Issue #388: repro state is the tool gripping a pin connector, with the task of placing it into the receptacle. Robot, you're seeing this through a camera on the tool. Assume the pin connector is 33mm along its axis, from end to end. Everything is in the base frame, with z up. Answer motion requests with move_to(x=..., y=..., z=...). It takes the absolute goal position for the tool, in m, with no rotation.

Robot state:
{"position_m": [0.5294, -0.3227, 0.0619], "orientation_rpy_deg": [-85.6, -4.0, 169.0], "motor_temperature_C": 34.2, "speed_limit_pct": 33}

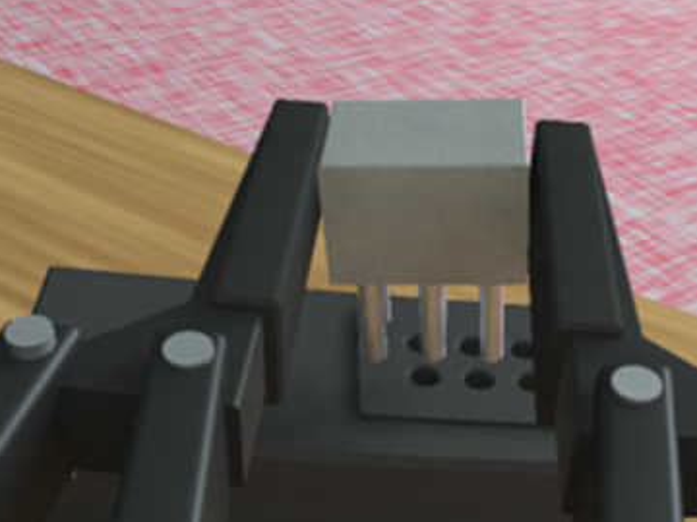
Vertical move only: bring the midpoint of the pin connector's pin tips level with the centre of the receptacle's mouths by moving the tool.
move_to(x=0.5294, y=-0.3227, z=0.0542)
